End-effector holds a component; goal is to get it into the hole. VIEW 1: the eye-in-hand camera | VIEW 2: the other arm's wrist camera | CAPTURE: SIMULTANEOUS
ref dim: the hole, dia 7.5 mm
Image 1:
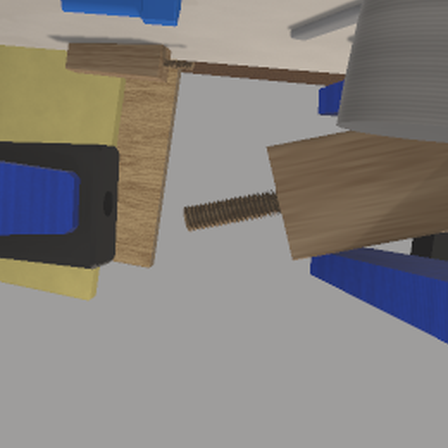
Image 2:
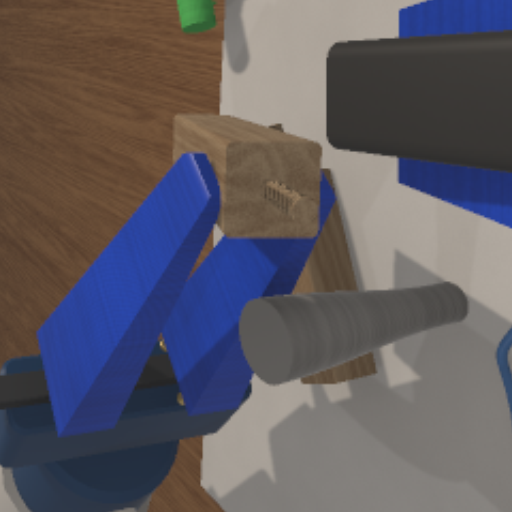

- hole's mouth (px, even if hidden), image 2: (406, 93)
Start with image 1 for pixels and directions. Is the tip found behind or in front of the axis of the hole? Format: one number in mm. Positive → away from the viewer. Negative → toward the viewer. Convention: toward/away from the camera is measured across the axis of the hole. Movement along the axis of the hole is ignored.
-25.1
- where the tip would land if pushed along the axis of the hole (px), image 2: (403, 237)
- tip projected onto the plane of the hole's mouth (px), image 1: (71, 210)
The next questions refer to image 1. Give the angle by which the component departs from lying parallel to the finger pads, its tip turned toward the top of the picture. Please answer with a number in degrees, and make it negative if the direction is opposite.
-15
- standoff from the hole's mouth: 28.5 mm
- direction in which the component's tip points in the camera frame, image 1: [-0.91, 0.21, 0.34]
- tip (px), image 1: (186, 219)
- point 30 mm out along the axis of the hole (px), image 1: (215, 211)
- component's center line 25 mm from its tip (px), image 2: (266, 186)
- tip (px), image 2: (304, 211)
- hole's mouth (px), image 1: (108, 203)
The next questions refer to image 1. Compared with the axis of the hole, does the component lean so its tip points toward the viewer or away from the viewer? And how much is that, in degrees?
toward, 3°
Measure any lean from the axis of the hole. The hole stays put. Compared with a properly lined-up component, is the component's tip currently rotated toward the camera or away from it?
The tip is rotated 3° toward the camera.
